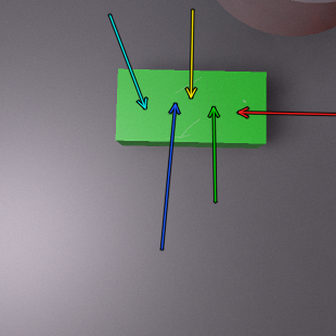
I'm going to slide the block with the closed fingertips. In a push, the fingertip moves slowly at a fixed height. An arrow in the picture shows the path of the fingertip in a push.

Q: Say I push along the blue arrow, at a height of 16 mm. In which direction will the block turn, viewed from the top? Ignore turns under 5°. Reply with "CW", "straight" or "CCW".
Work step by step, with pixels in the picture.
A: The push goes from [162, 249] to [175, 104].
In the picture, it goes mostly up.
The center of mass is at [191, 110].
The push's line passes left of the center of mass.
Pushing up, left of the center of mass, turns it clockwise.
Answer: CW
